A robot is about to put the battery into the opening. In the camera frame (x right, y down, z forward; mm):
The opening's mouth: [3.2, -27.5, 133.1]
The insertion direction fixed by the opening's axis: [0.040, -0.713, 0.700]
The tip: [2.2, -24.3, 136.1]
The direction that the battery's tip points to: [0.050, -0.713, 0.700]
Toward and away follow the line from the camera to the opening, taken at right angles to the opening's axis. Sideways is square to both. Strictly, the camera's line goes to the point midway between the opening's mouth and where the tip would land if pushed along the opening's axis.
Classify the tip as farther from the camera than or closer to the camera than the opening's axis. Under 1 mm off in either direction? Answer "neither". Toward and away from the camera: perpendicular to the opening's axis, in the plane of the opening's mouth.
farther

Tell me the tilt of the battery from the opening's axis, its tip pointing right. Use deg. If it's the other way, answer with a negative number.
1

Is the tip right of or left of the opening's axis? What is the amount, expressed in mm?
left, 0.9 mm
